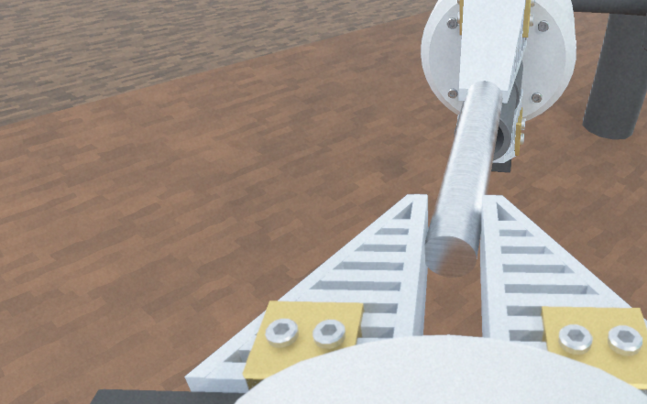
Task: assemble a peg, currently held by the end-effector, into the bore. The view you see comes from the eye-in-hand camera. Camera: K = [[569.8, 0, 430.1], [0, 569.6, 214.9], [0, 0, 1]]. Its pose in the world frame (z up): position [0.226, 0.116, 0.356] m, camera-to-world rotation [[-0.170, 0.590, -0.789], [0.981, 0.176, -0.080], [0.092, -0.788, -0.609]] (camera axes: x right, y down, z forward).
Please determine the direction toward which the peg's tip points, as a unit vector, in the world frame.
[-1.00, 0.00, 0.01]
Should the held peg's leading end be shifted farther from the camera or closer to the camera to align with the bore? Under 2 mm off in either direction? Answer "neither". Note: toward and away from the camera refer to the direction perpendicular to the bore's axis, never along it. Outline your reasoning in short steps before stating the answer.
Tip at [484, 98], bore at [482, 138]
Gap along the axis ≈ 1.1 mm
Pushed straight in, it lands at [484, 96]
Its miss has a component of 41.2 px closer to the camera
Scale that way ≈ 2.54 px/mm
Offset = 41.2 / 2.54 = 16.2 mm
Final answer: farther
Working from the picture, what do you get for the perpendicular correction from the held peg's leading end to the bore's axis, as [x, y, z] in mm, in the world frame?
[-0.2, 1.5, -16.3]
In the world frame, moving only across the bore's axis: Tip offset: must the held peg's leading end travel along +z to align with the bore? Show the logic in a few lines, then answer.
Move right ≈ 2.2 mm, along [0.00, 1.00, -0.04]
Move farther from the camera ≈ 16.3 mm, along [-0.01, -0.04, -1.00]
z: 2.2 × -0.04 + 16.3 × -1.0 = -16.4 mm
Final answer: no
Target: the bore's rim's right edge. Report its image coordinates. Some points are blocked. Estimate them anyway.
[503, 142]
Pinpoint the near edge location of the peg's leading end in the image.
[487, 81]
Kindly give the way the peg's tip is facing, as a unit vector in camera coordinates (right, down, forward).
[0.17, -0.60, 0.78]
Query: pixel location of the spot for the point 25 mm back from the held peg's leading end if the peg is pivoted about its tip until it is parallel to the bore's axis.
[476, 133]
